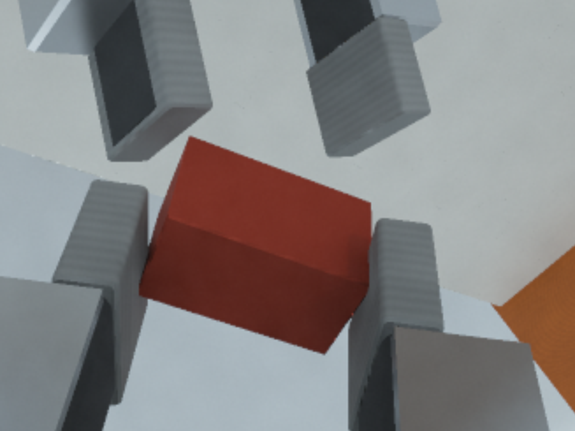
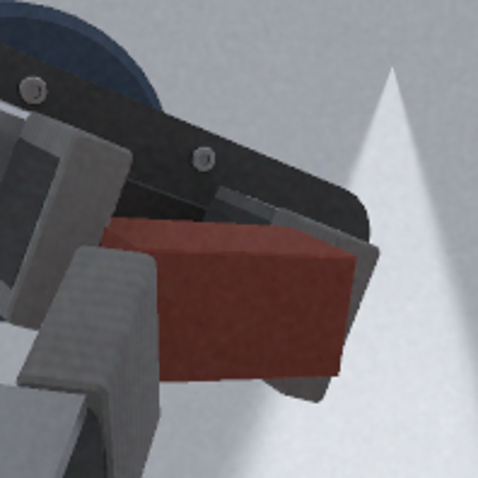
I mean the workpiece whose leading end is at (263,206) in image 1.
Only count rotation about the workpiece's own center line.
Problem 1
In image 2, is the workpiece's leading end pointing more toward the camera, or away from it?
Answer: toward
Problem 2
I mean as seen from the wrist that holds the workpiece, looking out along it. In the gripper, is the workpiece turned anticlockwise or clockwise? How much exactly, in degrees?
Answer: clockwise, 15 degrees
